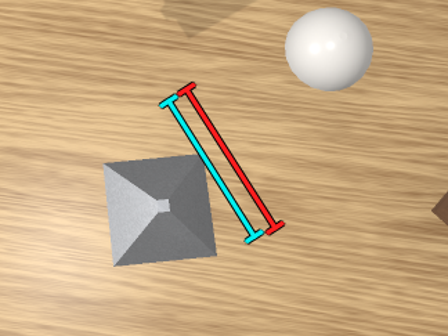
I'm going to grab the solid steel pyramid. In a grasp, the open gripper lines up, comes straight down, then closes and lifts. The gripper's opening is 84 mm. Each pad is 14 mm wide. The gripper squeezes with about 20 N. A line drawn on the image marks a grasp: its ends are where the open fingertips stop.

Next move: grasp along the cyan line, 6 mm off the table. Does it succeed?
No.
